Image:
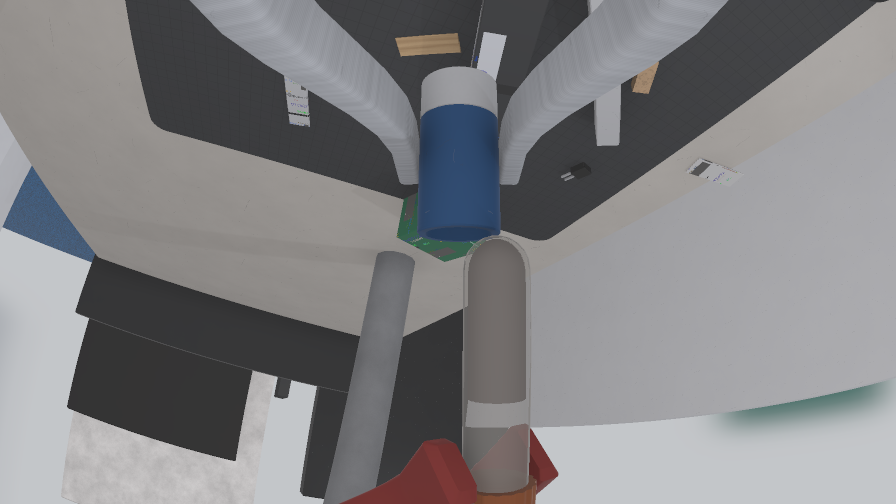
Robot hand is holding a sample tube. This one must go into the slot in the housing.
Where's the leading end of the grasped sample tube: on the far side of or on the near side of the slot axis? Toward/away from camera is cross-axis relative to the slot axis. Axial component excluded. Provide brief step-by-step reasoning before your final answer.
Leading end at (496, 236), slot at (458, 234)
Gap along the axis ≈ 2.1 mm
Pushed straight in, it lands at (496, 228)
Its miss has a component of 6.3 px to the near side
Scale that way ≈ 0.84 px/mm
Offset = 6.3 / 0.84 = 7.5 mm
=> near side
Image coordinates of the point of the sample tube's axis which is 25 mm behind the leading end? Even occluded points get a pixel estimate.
(497, 341)
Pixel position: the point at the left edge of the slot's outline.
(425, 234)
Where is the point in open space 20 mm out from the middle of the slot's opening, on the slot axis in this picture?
(458, 312)
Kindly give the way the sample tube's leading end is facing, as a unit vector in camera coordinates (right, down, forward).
[0.01, -0.99, 0.17]
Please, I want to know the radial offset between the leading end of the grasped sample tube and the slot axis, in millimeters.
12.0 mm
